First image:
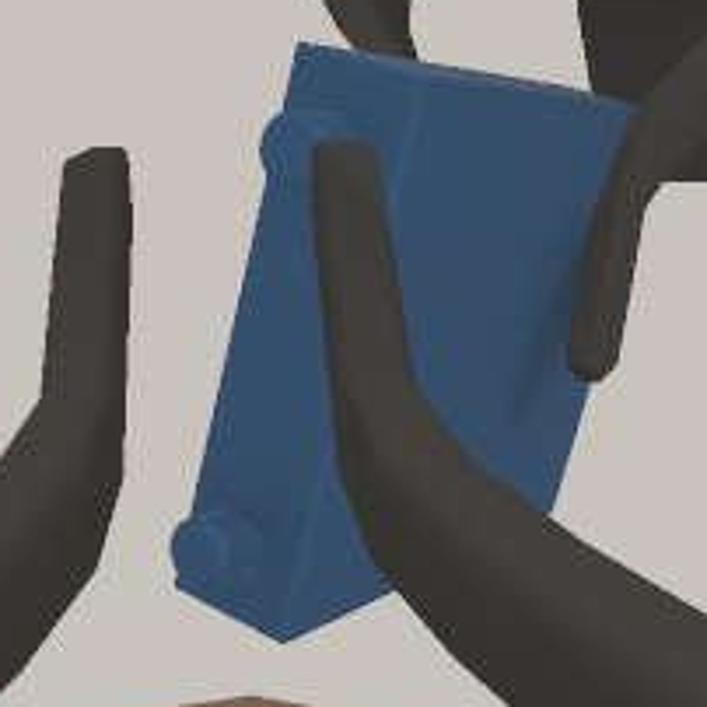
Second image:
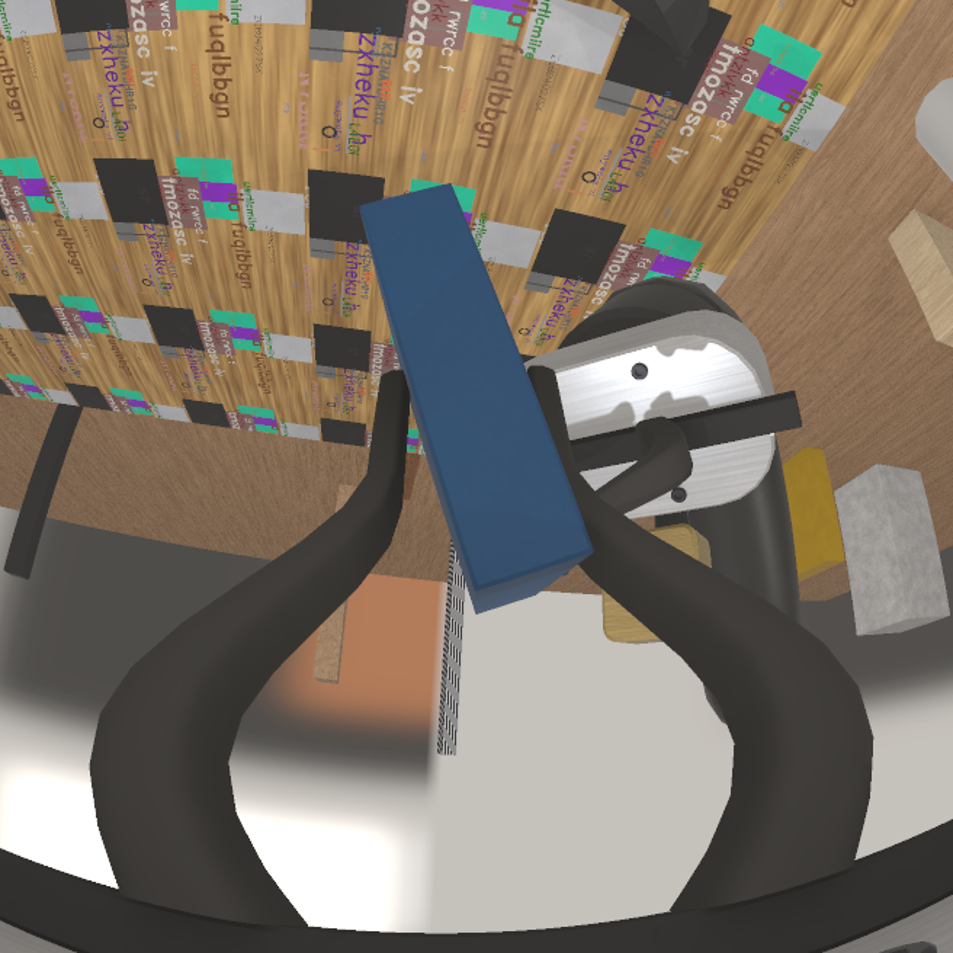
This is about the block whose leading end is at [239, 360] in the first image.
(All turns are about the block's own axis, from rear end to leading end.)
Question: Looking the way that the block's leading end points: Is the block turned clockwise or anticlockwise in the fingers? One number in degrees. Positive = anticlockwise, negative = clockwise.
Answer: 16

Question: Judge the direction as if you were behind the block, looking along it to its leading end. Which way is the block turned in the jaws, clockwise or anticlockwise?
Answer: anticlockwise

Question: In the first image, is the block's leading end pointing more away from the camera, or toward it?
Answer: toward

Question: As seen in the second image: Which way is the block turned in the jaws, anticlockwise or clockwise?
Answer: anticlockwise
